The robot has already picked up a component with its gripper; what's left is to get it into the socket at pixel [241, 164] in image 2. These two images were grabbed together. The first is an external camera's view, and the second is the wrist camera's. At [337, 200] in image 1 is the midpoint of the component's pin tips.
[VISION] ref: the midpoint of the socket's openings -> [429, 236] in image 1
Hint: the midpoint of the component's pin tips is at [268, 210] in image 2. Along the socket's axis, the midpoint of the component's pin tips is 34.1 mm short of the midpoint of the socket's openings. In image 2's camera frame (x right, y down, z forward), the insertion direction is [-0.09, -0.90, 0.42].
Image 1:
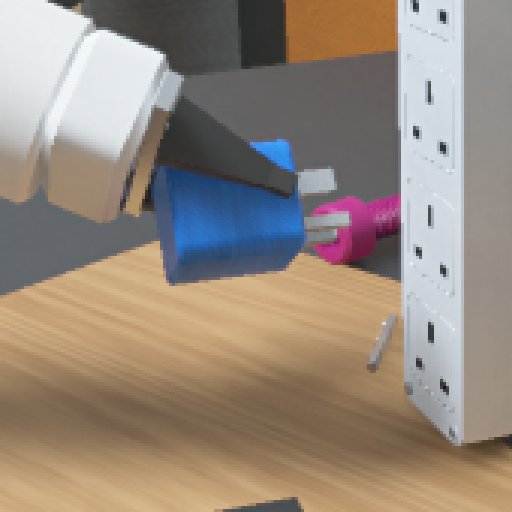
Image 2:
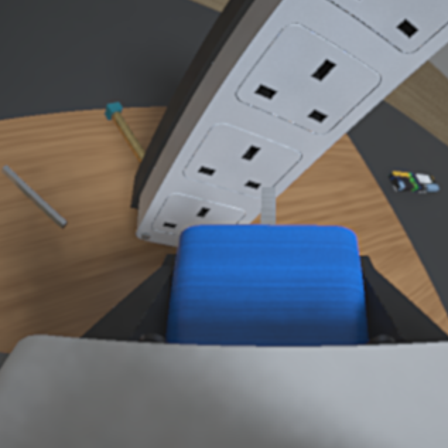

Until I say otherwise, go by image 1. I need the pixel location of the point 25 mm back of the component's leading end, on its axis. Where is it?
[267, 209]
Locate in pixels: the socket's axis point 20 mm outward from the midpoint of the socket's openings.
[378, 244]
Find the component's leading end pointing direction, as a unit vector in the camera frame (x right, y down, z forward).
[0.97, -0.12, 0.21]
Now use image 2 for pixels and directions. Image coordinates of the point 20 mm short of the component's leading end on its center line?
[267, 266]
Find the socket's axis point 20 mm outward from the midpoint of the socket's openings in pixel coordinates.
[244, 204]
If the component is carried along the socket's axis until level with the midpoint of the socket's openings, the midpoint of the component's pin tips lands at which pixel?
[260, 134]
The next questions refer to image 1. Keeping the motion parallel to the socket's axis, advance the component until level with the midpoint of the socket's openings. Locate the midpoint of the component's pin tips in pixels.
[426, 186]
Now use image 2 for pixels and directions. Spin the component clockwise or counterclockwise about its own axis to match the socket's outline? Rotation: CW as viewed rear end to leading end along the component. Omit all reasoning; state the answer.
clockwise
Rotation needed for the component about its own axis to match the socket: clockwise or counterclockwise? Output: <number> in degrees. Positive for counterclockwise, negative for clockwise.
-32
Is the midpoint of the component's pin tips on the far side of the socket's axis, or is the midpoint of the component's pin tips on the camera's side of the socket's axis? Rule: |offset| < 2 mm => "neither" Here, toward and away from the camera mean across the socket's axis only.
camera's side
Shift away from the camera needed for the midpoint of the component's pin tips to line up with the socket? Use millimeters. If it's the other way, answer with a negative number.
16.1
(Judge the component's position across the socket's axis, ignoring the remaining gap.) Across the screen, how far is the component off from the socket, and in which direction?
8.1 mm to the right
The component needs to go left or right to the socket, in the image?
Left
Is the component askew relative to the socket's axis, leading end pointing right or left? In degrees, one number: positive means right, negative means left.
5
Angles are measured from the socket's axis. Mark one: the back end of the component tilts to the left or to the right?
left
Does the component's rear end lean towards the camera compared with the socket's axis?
yes
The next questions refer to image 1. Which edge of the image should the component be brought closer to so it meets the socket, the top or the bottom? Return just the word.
bottom
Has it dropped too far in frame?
No
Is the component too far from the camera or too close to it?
Too close to the camera, by 4.3 mm.
